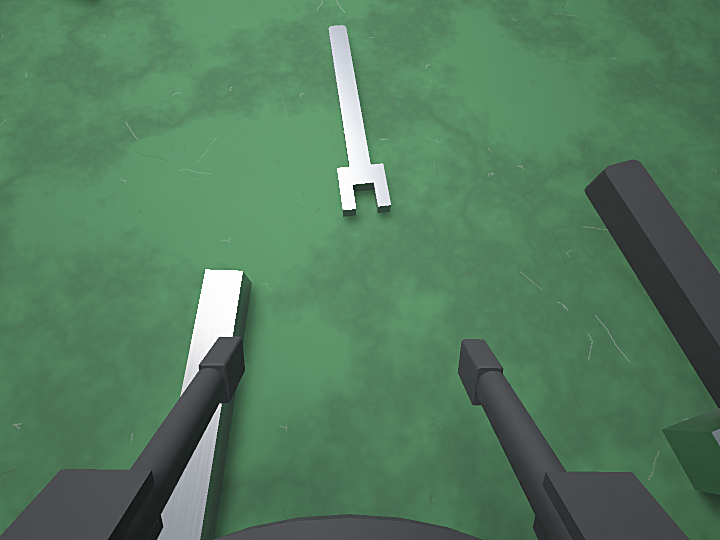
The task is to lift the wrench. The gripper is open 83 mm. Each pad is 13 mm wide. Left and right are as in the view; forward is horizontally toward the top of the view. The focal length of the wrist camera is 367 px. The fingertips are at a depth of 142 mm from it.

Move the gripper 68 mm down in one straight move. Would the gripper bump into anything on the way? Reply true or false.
true

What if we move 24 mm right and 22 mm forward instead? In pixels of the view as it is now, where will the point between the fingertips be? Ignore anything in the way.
(411, 301)

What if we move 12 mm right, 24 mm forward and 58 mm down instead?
(373, 326)

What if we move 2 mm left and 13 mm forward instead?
(347, 321)

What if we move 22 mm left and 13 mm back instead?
(293, 391)

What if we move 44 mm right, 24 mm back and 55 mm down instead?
(438, 419)

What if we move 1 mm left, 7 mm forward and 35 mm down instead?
(349, 351)

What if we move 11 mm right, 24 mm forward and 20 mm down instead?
(375, 309)

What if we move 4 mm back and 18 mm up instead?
(352, 359)
